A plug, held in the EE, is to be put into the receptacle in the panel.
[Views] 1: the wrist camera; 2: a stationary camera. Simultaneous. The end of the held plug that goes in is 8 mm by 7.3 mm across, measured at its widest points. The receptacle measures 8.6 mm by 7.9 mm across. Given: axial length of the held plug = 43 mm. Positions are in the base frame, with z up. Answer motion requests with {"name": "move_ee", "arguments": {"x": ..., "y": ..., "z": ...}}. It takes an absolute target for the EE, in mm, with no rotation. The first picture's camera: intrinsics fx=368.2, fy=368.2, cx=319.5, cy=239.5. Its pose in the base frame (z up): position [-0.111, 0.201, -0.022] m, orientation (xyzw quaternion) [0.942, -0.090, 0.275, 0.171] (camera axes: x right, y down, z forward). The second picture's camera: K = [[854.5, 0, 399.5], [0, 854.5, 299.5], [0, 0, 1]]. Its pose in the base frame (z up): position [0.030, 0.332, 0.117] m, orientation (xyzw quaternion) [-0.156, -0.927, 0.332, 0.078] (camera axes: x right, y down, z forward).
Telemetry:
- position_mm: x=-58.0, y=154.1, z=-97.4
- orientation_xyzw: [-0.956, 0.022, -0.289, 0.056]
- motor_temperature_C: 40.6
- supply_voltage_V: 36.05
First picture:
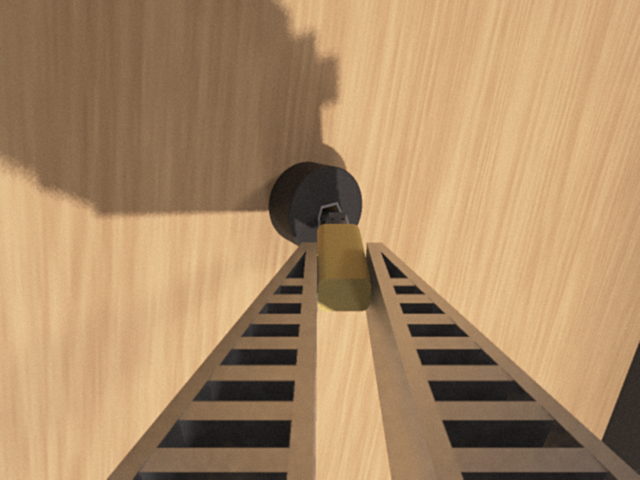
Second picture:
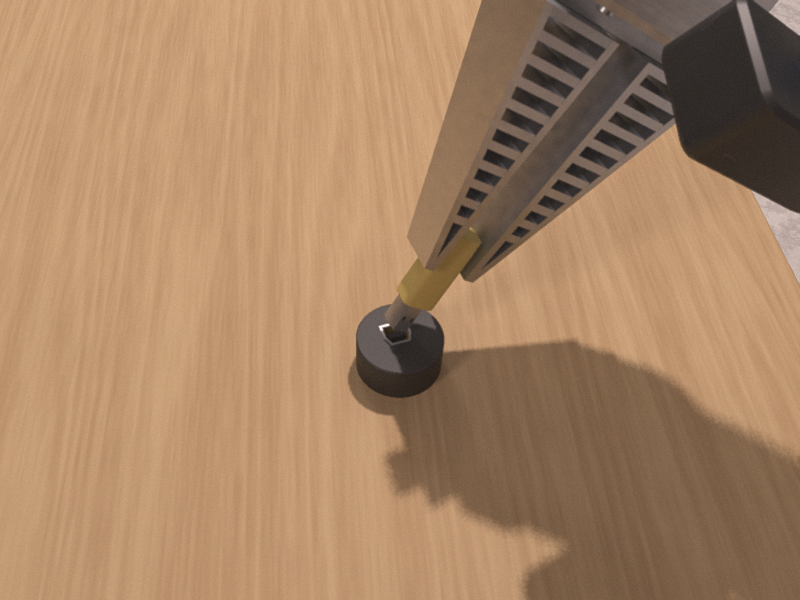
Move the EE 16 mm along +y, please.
{"name": "move_ee", "arguments": {"x": -58.0, "y": 170.1, "z": -97.4}}

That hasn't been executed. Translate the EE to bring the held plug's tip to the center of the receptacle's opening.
{"name": "move_ee", "arguments": {"x": -58.1, "y": 155.1, "z": -101.2}}
